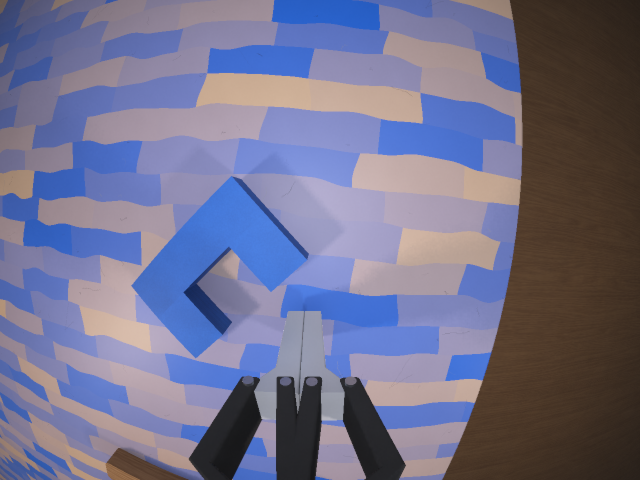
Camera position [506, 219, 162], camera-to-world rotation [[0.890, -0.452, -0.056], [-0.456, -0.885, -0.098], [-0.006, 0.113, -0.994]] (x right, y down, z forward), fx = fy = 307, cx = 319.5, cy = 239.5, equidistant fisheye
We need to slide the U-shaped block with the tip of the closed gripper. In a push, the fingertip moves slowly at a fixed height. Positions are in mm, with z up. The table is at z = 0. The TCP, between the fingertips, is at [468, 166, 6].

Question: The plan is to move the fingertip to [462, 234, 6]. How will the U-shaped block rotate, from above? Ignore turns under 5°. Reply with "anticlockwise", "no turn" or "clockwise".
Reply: anticlockwise

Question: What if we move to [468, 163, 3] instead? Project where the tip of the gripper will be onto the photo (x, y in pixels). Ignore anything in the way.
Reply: [308, 328]

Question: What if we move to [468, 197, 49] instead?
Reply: [261, 301]

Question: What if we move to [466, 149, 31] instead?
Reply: [314, 375]

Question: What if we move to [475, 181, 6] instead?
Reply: [303, 297]
